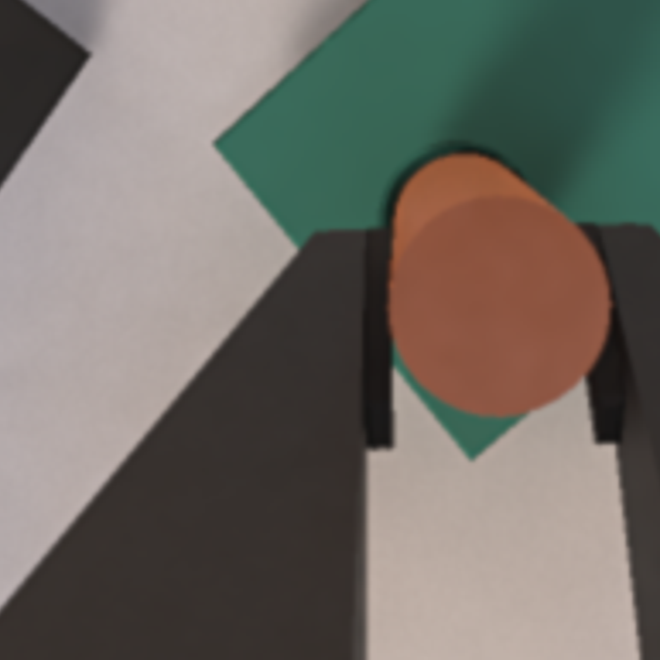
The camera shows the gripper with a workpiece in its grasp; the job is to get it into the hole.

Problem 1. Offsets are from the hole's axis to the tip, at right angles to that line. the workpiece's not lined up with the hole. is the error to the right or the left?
to the right

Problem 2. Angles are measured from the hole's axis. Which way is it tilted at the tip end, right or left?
left
